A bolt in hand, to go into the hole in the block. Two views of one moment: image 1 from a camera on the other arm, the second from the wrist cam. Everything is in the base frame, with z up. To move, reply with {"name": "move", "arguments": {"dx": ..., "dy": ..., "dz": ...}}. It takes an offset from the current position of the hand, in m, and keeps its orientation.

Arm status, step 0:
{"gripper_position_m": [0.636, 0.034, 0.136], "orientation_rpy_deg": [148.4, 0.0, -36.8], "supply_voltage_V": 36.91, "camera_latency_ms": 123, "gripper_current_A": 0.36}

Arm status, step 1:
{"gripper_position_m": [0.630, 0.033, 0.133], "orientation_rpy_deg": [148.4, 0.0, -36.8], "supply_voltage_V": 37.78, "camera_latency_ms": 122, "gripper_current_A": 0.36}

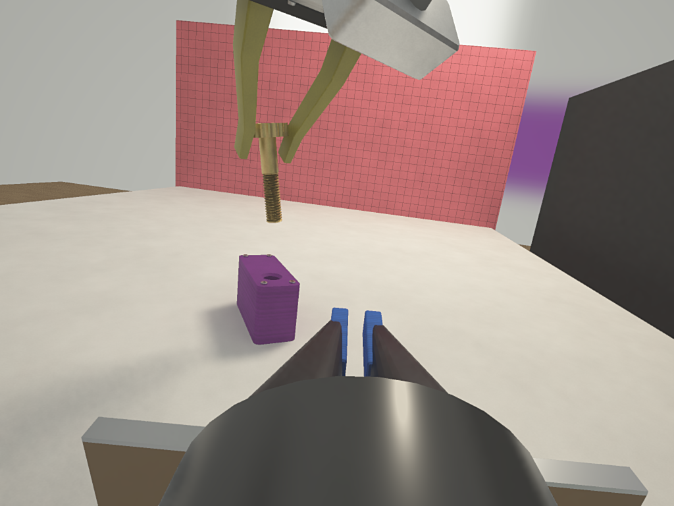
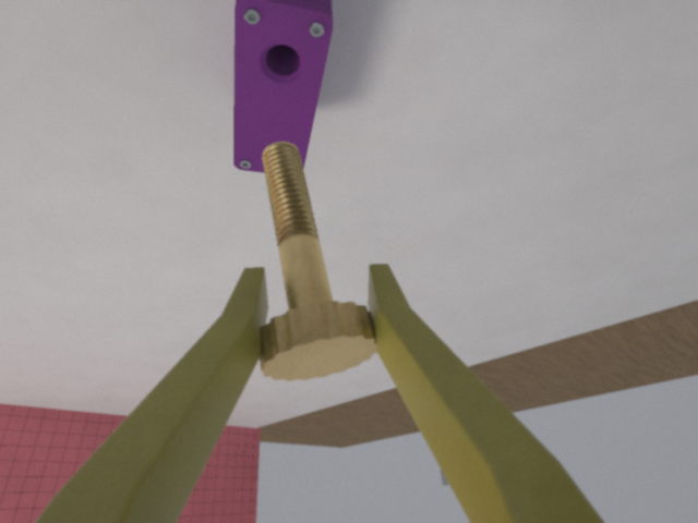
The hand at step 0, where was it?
[0.636, 0.034, 0.136]

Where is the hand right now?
[0.630, 0.033, 0.133]

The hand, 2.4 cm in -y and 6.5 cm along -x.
{"name": "move", "arguments": {"dx": -0.065, "dy": -0.024, "dz": 0.000}}

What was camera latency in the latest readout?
122 ms
